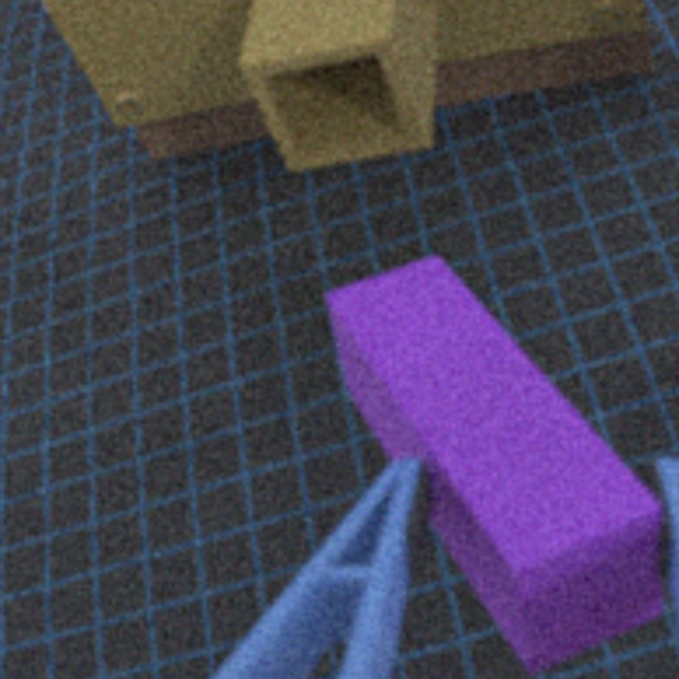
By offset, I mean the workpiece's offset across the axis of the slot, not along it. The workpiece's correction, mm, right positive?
-9.2 mm
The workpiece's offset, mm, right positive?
9.2 mm
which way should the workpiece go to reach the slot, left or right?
left
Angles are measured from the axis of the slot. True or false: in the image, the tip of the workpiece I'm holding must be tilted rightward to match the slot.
True
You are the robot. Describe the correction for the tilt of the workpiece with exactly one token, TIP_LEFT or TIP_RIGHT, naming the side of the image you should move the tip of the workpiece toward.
TIP_RIGHT
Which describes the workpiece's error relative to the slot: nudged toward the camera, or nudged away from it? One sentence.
It's nudged away from the camera.
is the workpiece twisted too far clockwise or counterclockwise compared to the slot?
clockwise
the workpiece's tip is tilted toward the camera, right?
no
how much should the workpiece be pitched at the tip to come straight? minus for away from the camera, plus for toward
+25°
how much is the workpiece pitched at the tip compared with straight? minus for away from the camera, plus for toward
-25°
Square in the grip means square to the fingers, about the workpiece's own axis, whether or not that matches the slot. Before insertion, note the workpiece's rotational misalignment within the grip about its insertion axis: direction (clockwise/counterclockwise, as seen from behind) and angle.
Counterclockwise, 5°
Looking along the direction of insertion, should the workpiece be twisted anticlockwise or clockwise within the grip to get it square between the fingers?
clockwise
